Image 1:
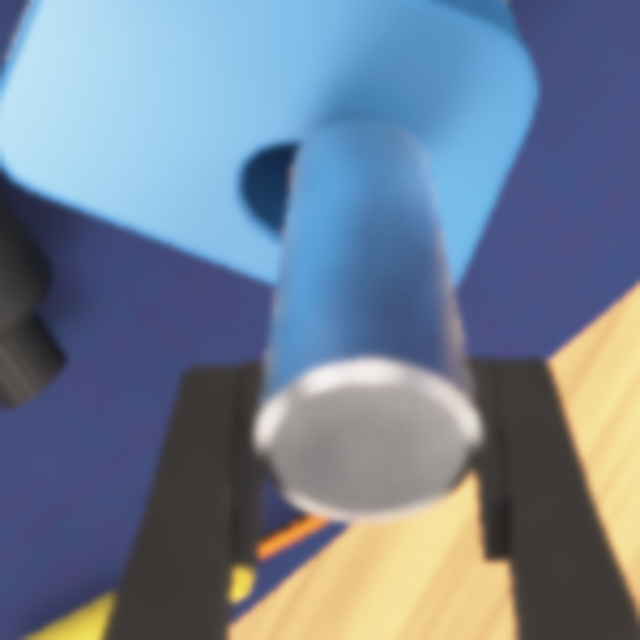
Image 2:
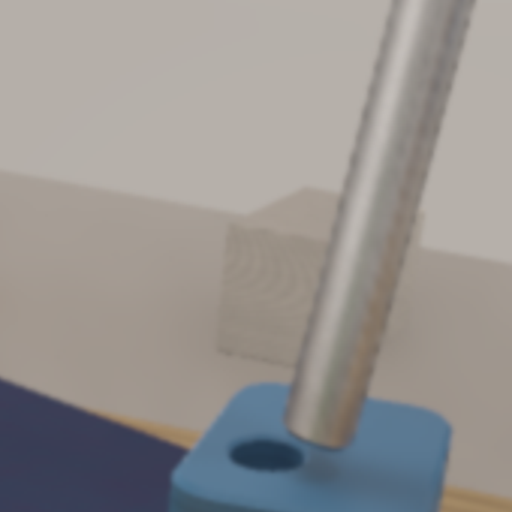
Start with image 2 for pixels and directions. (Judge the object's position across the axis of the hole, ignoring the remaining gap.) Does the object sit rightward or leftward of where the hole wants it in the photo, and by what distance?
Rightward, 8.1 mm
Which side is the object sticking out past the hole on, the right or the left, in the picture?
right
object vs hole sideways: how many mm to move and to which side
8.1 mm, left
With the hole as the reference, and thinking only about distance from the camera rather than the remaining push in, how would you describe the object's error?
Closer to the camera than the target
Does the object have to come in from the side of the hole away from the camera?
No
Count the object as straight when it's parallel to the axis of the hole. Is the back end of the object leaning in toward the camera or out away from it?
away
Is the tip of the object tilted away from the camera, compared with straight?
No
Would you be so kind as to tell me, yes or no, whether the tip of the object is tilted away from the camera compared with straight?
No
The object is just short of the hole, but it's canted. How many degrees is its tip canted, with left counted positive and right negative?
+8°
